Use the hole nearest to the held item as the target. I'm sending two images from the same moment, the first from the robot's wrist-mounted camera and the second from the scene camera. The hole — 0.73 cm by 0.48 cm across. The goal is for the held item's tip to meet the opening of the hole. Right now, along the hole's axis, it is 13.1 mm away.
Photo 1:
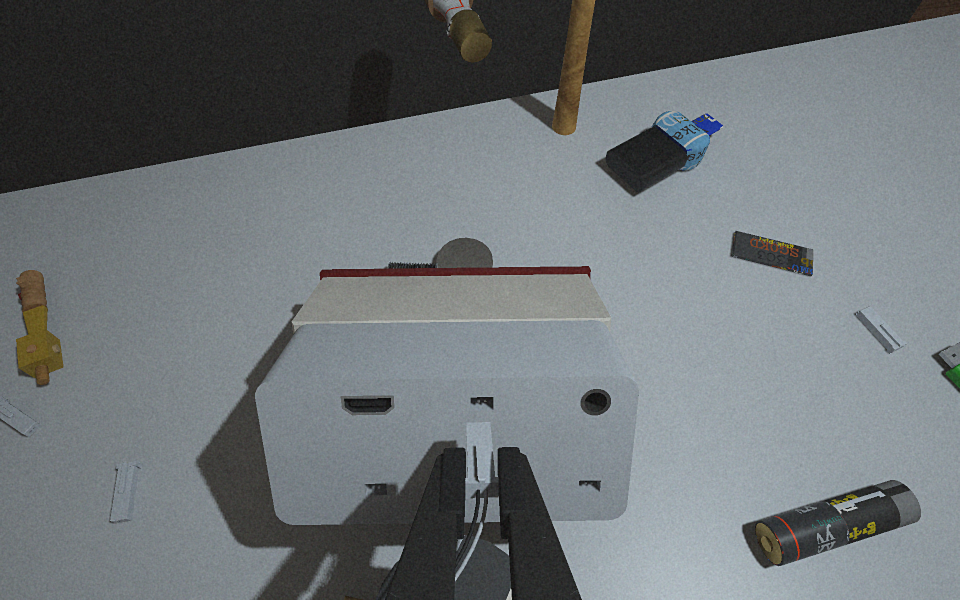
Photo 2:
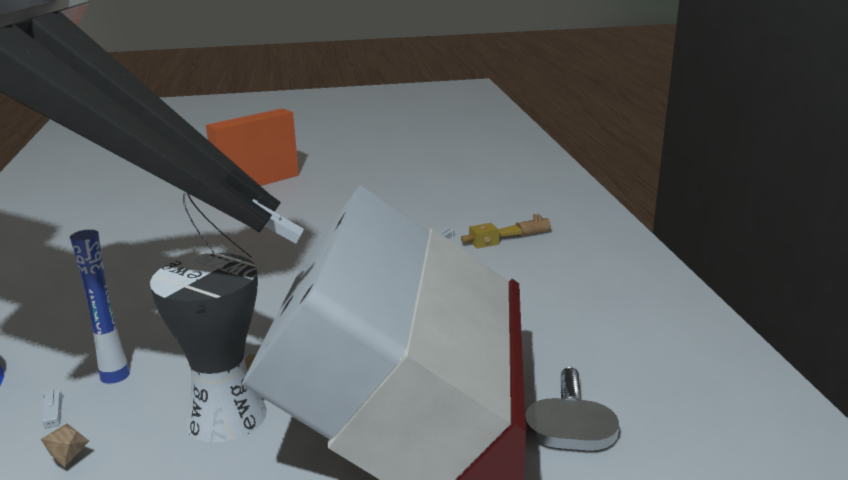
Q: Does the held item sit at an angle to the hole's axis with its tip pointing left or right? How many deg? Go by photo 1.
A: 2° left
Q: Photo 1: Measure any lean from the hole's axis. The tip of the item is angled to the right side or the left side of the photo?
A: It is angled to the left side.
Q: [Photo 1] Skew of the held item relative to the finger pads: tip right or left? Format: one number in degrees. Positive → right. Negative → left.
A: -2
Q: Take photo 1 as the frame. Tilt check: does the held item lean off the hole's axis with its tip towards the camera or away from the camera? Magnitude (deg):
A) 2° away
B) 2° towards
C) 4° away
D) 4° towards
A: D
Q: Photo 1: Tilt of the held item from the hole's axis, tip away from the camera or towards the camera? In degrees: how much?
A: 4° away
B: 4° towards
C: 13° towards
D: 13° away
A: B
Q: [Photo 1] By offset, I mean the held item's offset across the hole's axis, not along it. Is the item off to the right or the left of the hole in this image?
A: The left
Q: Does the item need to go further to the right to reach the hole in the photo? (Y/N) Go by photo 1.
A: Y
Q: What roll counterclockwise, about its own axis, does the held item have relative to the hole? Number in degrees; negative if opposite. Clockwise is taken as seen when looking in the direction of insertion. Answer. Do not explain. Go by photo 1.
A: 0
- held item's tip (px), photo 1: (478, 427)
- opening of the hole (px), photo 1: (482, 403)
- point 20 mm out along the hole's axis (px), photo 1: (483, 441)
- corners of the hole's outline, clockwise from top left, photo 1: (470, 397), (493, 397), (493, 410), (470, 410)
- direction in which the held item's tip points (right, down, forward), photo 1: [-0.04, -0.44, 0.90]
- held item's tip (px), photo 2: (300, 236)
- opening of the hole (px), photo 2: (324, 254)
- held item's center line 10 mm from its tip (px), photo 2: (279, 225)
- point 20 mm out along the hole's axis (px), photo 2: (286, 228)
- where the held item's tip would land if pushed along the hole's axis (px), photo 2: (325, 253)
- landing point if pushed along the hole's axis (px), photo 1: (477, 404)
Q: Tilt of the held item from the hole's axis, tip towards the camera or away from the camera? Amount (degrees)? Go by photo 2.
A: 1° towards
